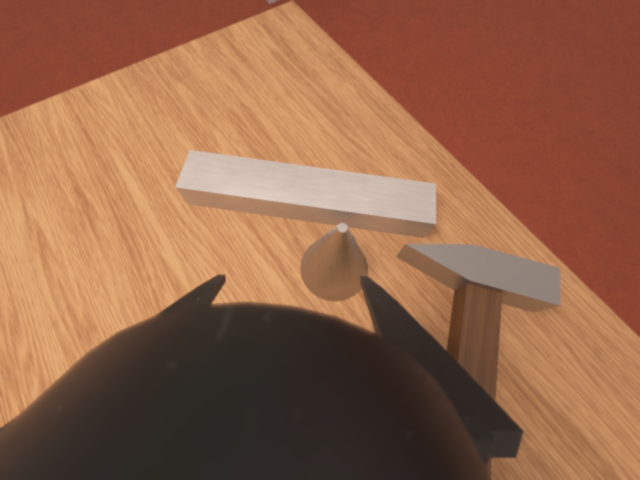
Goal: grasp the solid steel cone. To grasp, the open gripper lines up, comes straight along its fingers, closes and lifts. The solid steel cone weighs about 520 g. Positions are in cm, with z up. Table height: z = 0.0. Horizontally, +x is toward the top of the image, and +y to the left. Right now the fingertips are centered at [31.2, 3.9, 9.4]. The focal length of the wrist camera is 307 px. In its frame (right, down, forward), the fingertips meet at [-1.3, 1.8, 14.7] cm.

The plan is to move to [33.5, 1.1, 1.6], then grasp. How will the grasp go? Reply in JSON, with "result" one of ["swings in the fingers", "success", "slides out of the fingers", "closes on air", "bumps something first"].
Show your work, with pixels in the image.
Open fingertips: [295, 276] and [381, 277]
Their height above the table: 1.6 cm
Way in: clear.
The fingers overlap it by 1.2 cm from their tips.
They meet a corner or a slope.
That's too steep for friction to hold.
Answer: {"result": "slides out of the fingers"}

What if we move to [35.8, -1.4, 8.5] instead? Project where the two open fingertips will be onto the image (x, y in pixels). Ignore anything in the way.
[333, 203] and [446, 204]

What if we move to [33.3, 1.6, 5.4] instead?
[283, 263] and [386, 264]
